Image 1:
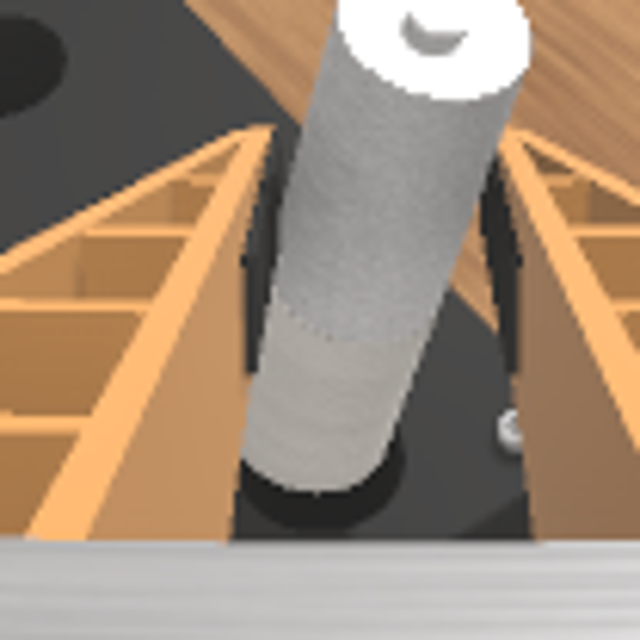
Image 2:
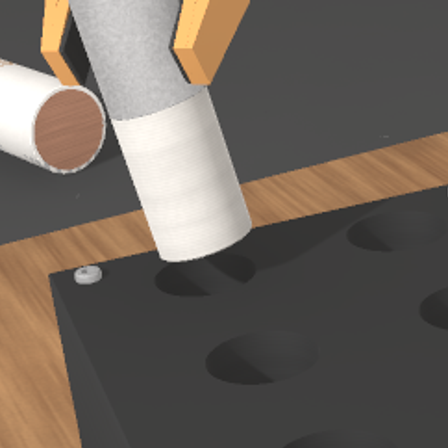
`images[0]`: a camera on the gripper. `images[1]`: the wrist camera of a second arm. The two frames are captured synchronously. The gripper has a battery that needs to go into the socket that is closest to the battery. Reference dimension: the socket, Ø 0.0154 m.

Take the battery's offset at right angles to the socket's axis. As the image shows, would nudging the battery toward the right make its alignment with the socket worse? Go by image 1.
No

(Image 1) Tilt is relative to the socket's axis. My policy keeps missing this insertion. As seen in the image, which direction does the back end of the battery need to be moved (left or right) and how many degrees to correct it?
Left, 11.9 degrees

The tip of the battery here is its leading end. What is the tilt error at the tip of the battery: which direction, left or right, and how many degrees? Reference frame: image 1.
Left, 11.9°

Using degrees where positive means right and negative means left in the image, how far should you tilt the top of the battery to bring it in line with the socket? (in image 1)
-11.9°
